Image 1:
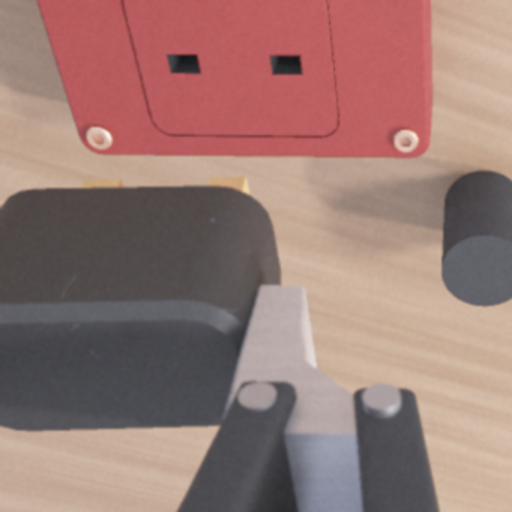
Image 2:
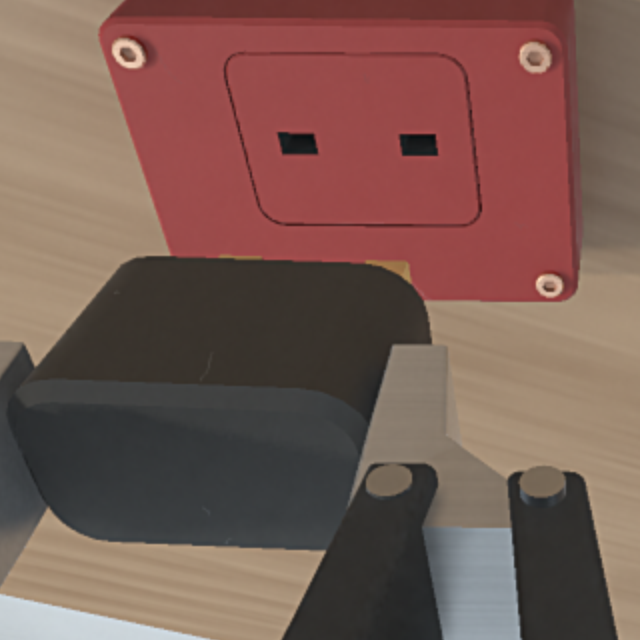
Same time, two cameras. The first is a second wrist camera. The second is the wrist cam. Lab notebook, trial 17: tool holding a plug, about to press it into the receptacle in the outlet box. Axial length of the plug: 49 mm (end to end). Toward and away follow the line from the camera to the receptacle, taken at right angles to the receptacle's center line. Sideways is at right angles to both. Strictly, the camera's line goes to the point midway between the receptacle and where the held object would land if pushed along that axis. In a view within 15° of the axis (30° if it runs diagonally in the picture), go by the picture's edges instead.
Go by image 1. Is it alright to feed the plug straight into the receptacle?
Not yet. Tilt the plug's rear end 4° left, pivoting on its tip. Shift the plug 1.3 mm right and 4.3 mm towards the camera. Then guide it straight in.
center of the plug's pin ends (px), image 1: [168, 185]
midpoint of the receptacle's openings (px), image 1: [235, 64]
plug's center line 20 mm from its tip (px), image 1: [145, 254]
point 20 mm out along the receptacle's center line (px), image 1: [215, 106]
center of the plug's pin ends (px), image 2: [317, 268]
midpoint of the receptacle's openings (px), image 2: [358, 144]
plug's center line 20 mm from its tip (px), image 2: [275, 342]
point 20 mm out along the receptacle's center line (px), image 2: [334, 199]
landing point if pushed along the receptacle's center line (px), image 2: [374, 129]
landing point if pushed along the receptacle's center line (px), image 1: [221, 77]
